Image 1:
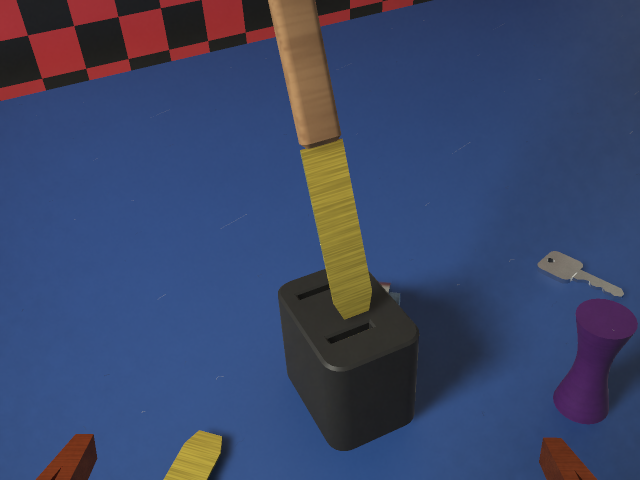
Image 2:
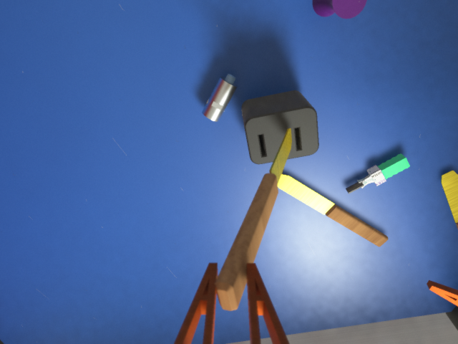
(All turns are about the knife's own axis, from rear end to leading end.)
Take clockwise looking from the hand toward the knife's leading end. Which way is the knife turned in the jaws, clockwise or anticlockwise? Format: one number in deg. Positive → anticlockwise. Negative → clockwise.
11
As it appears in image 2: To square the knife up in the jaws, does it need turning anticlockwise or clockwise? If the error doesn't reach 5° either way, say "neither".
Clockwise
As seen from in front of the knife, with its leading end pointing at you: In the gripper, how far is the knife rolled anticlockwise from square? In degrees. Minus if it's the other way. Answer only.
-11
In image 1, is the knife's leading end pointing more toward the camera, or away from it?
Away
